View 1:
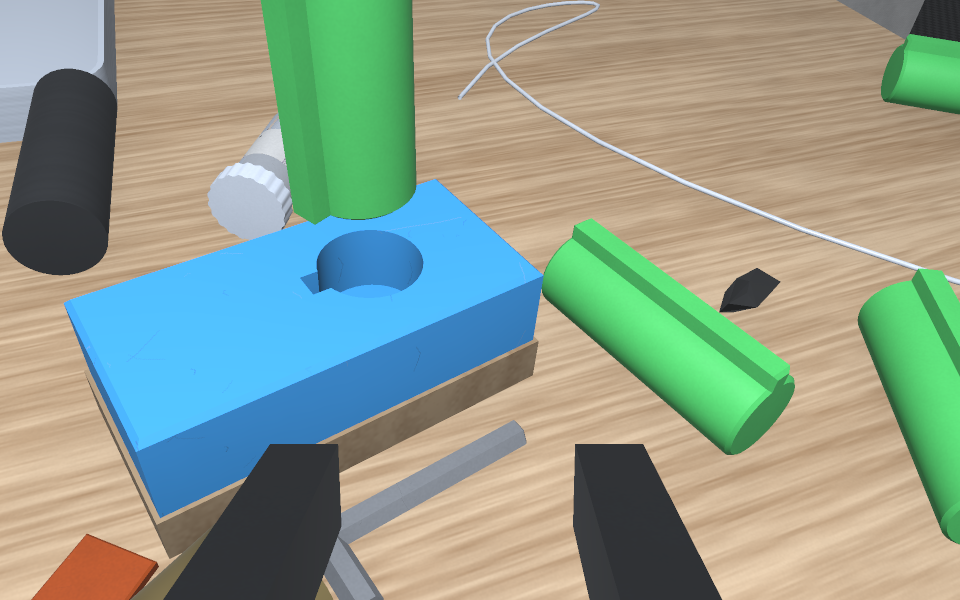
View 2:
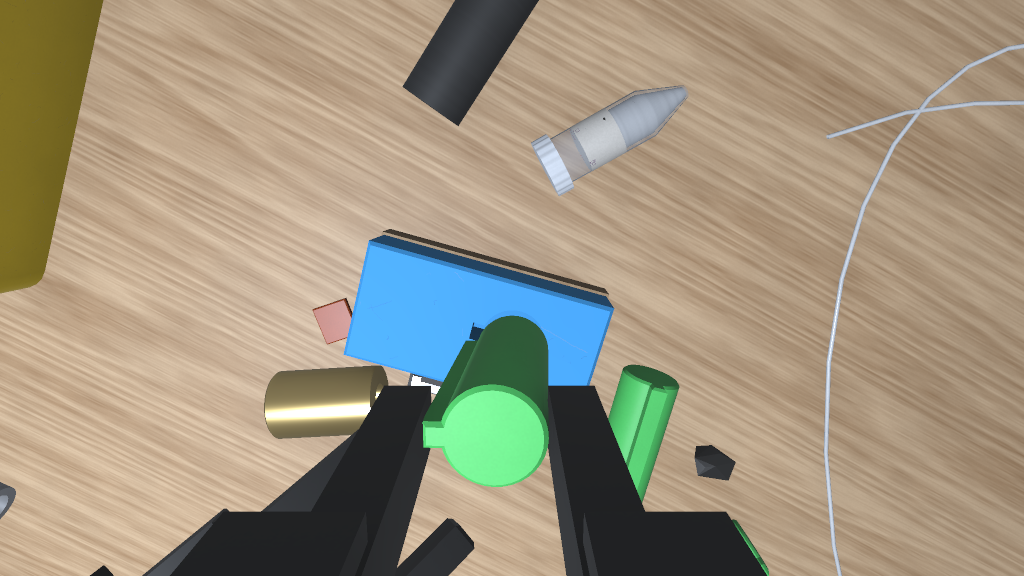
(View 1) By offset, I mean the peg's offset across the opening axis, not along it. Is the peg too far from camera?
Yes
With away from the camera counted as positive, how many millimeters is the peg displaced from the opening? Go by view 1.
3.1 mm
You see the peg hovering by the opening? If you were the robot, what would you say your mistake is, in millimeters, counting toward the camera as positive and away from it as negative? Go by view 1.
-3.1 mm
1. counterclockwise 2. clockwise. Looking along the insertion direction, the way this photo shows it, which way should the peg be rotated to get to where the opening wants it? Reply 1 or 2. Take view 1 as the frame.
2
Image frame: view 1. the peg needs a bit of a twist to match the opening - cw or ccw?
cw
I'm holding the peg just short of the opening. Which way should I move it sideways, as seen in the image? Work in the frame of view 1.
Right.
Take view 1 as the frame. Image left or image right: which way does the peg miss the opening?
Image left
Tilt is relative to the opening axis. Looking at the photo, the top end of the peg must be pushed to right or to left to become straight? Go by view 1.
right
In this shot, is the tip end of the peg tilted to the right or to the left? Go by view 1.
It's tilted to the right.
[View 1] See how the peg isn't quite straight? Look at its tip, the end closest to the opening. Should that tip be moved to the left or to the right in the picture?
Left
